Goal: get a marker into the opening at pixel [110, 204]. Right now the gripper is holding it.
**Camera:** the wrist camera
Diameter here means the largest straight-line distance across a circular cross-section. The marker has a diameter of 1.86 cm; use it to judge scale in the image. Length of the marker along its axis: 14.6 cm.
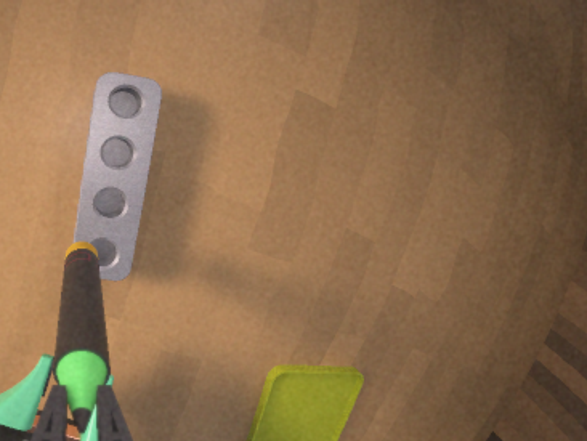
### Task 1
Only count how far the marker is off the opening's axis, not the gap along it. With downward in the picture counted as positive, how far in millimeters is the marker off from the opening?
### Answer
+26 mm

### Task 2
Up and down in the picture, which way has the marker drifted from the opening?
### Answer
Down

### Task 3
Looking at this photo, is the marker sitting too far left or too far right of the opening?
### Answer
It's sitting too far left.

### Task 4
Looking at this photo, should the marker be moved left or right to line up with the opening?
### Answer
It should be moved right.

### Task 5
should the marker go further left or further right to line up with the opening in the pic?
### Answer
further right

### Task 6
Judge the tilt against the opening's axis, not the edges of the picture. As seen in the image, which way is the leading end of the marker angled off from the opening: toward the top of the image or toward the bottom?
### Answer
top
